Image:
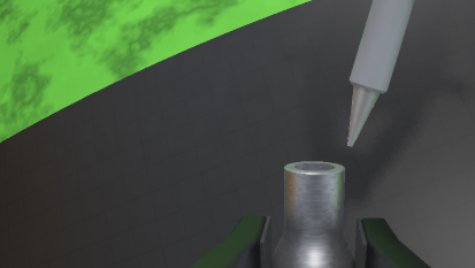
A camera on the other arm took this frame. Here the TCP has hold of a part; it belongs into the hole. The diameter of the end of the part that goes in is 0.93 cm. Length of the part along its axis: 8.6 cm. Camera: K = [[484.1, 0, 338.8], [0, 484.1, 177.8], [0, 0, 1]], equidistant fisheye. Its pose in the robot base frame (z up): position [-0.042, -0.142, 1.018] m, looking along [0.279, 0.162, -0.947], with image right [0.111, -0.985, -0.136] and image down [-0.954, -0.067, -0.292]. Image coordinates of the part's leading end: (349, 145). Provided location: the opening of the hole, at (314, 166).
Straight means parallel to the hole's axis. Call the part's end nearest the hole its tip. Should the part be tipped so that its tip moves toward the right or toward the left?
Its tip should move toward the right.

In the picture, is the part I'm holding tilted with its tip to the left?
Yes

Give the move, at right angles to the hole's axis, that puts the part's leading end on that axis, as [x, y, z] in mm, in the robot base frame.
[-0.2, 12.0, 0.4]

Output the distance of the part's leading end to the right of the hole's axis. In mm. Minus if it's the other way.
12

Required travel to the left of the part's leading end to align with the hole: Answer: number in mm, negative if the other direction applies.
12

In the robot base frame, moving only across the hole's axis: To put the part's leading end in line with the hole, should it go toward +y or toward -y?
+y

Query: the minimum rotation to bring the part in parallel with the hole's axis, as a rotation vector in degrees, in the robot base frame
[-7, 0, 13]
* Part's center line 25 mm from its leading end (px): (371, 75)
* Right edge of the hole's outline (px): (335, 167)
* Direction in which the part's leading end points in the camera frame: [-0.28, 0.93, 0.25]
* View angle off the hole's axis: 79 degrees
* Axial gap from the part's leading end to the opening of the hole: 8 mm
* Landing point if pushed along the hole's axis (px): (349, 168)
